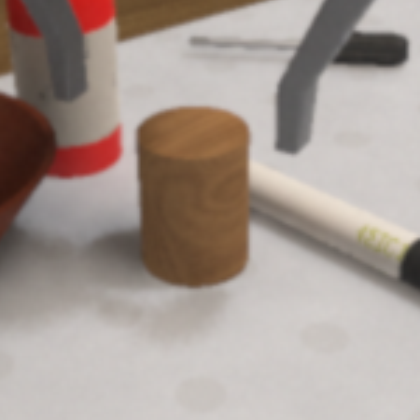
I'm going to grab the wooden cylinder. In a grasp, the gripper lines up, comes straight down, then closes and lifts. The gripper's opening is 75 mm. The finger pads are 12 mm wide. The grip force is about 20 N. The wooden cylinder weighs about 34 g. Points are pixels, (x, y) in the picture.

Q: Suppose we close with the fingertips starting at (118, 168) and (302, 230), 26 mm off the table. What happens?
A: It's held firmly, and lifts cleanly.
